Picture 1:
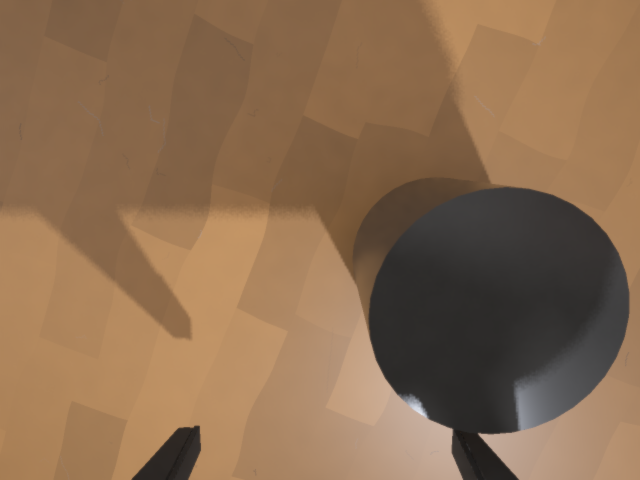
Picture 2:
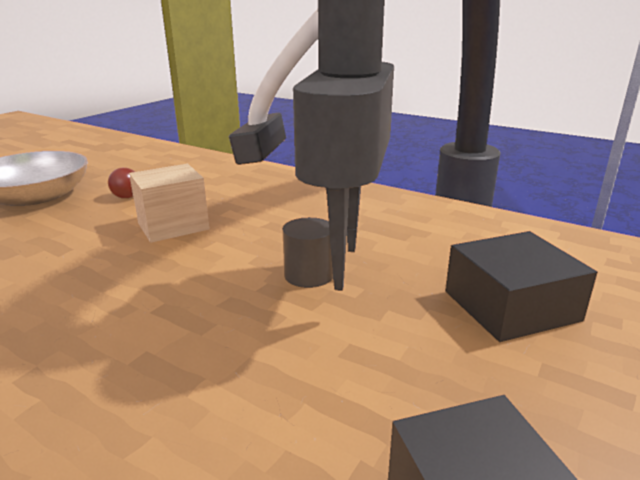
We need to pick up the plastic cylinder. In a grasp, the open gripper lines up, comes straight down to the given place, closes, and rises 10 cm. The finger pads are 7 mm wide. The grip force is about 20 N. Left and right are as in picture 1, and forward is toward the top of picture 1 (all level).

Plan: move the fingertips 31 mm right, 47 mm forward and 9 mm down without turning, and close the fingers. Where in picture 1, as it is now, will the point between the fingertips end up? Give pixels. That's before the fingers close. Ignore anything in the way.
[452, 244]

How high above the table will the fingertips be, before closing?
19 mm

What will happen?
It's held firmly, and lifts cleanly.

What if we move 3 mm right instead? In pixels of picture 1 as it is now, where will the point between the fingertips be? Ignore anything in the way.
[336, 438]

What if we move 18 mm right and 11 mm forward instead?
[400, 397]
